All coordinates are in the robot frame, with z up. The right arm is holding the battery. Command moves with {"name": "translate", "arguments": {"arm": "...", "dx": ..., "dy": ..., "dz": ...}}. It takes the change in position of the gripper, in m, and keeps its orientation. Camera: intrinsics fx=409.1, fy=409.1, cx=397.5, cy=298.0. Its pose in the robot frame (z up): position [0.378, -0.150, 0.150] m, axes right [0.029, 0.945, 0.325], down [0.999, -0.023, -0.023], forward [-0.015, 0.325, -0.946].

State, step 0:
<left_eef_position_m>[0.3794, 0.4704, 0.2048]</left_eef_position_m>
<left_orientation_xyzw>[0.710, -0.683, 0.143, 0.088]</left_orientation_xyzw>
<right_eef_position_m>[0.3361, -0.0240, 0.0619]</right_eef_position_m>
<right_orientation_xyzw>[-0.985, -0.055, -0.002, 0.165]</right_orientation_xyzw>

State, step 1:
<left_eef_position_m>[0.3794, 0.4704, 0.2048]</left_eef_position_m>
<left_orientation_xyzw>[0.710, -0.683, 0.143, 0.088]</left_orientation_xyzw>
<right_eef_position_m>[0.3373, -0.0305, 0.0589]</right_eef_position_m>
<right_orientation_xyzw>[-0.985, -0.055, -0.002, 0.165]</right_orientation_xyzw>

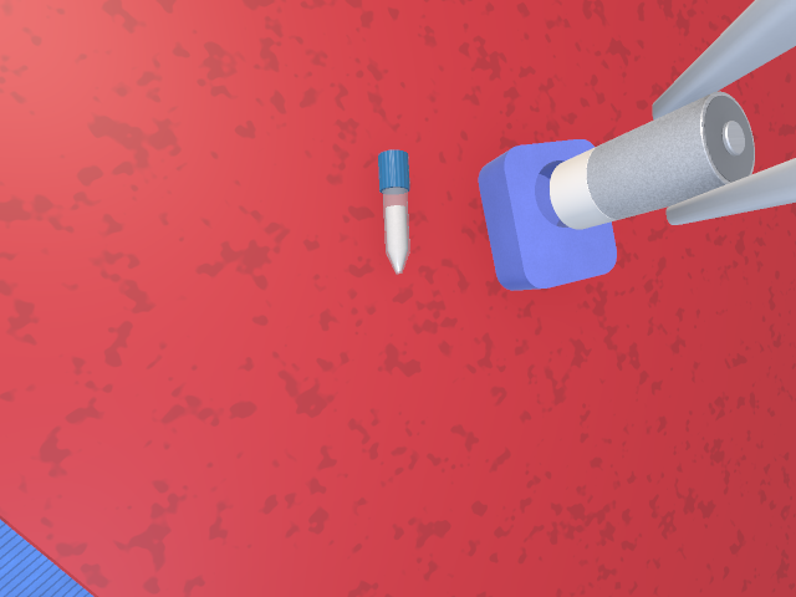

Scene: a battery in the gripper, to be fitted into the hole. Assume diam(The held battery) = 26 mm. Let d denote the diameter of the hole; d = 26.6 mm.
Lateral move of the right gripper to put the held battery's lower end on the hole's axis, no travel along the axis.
{"name": "translate", "arguments": {"arm": "right", "dx": -0.0030, "dy": 0.0024, "dz": 0.0000}}
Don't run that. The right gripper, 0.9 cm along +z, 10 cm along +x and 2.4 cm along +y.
{"name": "translate", "arguments": {"arm": "right", "dx": 0.1000, "dy": 0.0240, "dz": 0.0090}}
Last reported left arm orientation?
[0.710, -0.683, 0.143, 0.088]
